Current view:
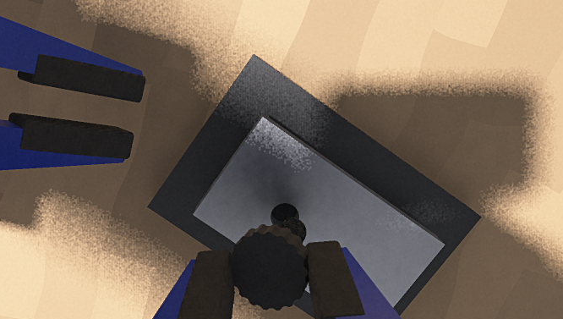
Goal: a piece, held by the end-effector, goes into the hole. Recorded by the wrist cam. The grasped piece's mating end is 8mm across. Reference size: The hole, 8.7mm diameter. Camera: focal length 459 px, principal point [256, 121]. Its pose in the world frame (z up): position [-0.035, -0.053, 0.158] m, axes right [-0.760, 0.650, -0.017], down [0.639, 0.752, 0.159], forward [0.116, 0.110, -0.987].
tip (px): [293, 230]
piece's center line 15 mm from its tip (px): [280, 250]
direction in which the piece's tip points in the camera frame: [0.30, -0.13, 0.94]
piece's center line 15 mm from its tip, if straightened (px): [297, 253]
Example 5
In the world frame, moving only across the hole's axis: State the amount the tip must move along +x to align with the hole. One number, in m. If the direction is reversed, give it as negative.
0.0009
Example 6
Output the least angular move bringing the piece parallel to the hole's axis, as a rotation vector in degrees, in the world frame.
[-12, -12, 0]
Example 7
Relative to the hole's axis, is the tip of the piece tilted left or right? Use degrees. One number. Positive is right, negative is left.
16
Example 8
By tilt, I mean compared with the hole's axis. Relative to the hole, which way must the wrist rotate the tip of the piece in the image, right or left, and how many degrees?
Left, 16 degrees
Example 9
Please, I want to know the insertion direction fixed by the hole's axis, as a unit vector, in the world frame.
[0.00, 0.00, -1.00]
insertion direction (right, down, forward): [0.02, -0.16, 0.99]
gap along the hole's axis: 0.0076 m
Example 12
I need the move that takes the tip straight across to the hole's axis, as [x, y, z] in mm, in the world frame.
[0.9, -2.2, 0.0]
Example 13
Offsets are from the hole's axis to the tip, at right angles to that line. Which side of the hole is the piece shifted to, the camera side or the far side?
The far side, 1.4 mm.
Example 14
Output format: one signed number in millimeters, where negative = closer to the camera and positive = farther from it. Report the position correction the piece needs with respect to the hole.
-1.4
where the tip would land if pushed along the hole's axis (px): [291, 220]
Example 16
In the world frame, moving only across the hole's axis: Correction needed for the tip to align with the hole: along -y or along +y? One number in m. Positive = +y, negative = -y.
-0.0022
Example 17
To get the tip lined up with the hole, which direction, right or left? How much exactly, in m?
0.0020 m left
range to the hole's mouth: 14.3 cm
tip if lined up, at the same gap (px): [286, 226]
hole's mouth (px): [284, 216]
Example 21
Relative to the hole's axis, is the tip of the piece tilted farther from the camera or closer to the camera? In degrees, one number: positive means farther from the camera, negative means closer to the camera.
4
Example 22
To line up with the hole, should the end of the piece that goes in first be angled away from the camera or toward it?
toward
